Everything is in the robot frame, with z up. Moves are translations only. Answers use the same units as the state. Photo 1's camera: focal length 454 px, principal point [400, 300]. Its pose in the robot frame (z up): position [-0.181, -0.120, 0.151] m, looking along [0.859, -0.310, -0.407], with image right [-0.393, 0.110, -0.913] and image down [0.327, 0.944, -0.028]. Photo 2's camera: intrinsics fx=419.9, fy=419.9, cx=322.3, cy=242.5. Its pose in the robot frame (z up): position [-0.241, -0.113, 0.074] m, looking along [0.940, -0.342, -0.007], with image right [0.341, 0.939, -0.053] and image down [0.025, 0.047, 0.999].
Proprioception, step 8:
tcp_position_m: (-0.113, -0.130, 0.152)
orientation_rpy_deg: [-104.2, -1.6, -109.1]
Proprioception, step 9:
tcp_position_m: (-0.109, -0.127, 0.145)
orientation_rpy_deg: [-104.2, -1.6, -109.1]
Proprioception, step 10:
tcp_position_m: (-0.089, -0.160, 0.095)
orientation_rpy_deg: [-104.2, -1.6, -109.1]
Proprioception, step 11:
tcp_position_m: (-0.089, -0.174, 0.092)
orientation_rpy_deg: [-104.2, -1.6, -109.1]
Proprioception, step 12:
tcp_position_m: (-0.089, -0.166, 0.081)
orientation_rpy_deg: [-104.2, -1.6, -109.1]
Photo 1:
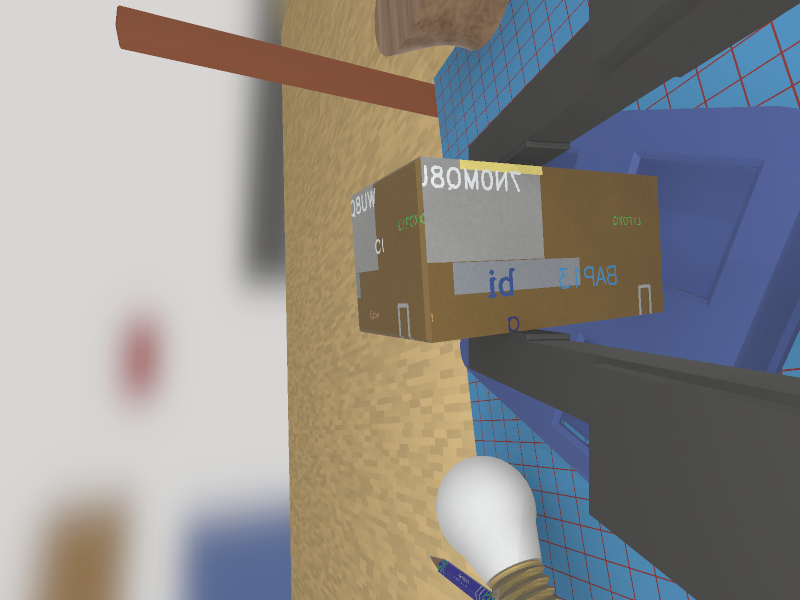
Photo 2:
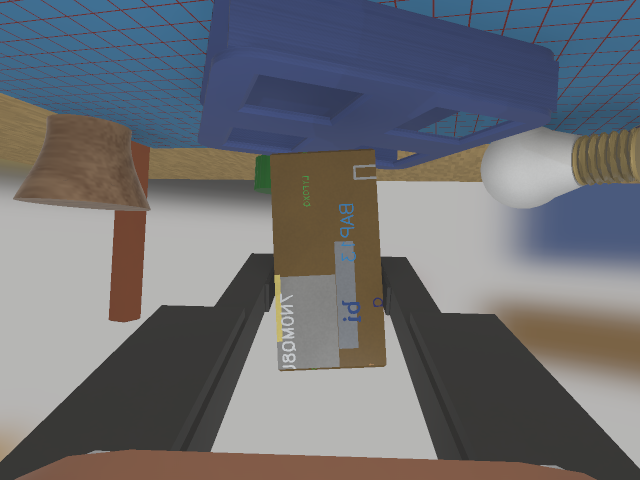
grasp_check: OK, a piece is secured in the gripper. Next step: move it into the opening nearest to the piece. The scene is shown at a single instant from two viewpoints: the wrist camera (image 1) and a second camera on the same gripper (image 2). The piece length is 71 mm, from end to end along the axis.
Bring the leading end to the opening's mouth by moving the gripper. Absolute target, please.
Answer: (-0.097, -0.173, 0.061)
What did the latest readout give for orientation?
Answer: [-104.2, -1.6, -109.1]
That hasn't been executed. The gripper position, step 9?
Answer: (-0.109, -0.127, 0.145)
